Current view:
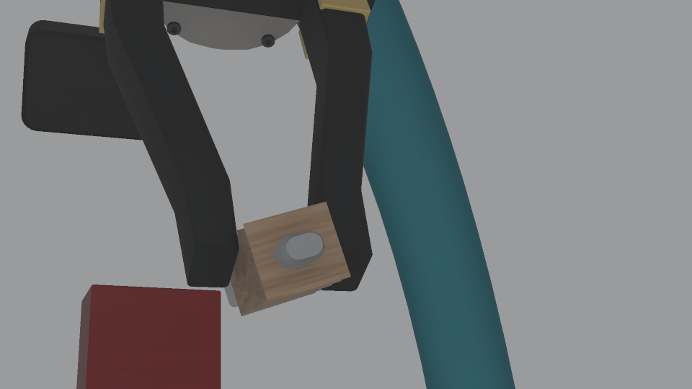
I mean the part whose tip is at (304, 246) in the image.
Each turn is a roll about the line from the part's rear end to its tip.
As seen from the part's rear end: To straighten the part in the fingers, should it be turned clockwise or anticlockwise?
Anticlockwise

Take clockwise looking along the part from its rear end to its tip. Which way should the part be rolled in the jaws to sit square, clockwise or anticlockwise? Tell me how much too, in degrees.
Anticlockwise, 18 degrees

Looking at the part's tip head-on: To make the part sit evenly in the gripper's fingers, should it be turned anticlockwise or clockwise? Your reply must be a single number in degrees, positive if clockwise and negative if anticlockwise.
18
